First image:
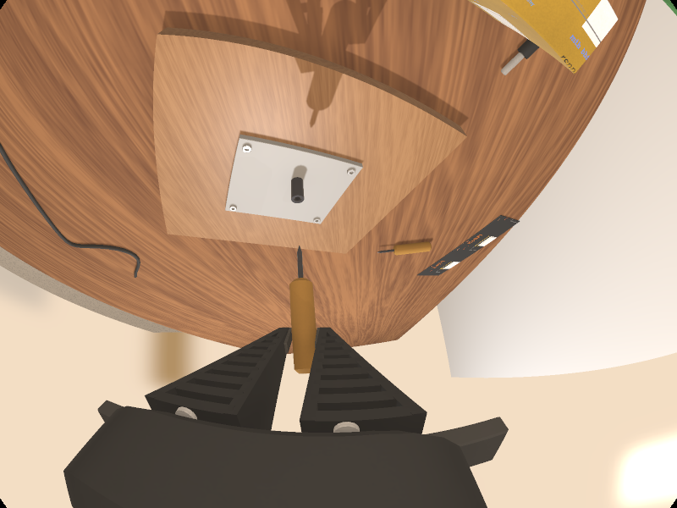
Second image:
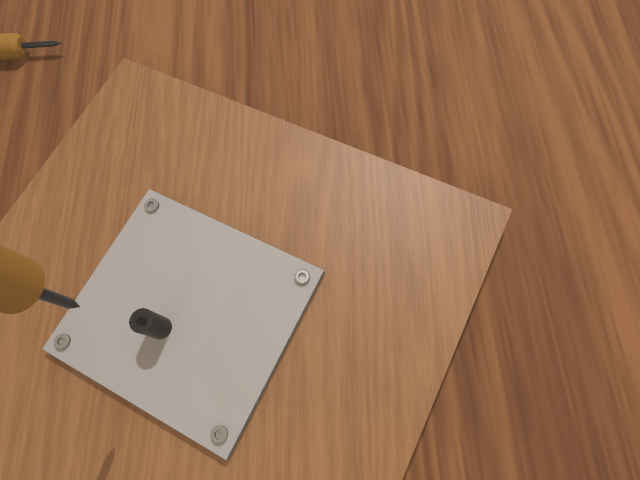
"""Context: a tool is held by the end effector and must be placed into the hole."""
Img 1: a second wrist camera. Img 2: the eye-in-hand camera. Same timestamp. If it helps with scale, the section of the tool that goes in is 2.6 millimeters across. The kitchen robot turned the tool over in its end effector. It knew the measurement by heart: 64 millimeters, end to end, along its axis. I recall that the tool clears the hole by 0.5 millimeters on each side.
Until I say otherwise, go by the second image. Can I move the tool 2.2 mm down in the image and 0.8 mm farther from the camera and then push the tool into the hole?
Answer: Not yet. That move goes the wrong way. Move the tool 2.2 mm up in the image and 0.8 mm farther from the camera. Then slide it straight in.
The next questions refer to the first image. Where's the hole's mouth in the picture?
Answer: [297, 199]
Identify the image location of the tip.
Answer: [299, 245]
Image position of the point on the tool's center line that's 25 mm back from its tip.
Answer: [301, 291]
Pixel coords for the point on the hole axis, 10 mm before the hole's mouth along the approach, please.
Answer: [298, 213]
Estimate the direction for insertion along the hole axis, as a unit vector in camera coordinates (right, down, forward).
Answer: [-0.12, -0.89, 0.43]
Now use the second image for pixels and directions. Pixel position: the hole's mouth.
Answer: [141, 320]
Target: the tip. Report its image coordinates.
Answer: [79, 306]
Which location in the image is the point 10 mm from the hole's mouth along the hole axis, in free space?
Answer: [125, 314]
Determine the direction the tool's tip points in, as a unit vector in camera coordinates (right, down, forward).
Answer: [0.08, 0.33, 0.94]
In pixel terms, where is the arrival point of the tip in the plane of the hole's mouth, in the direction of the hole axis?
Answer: [140, 328]
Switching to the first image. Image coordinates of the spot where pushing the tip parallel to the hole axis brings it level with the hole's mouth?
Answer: [297, 196]
